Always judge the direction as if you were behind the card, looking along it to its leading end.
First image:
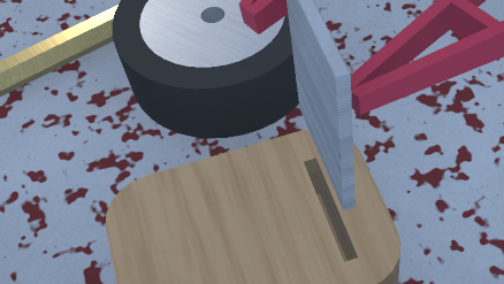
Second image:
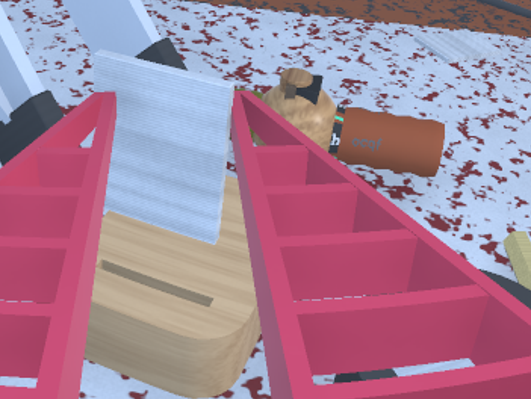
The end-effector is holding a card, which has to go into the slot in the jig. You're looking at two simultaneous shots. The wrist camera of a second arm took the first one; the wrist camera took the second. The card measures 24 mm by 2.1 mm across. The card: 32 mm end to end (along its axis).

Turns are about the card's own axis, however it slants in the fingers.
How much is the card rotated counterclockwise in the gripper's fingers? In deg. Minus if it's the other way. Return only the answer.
-25

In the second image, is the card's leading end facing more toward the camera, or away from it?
Away

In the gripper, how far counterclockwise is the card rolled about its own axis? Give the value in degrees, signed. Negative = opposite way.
-25
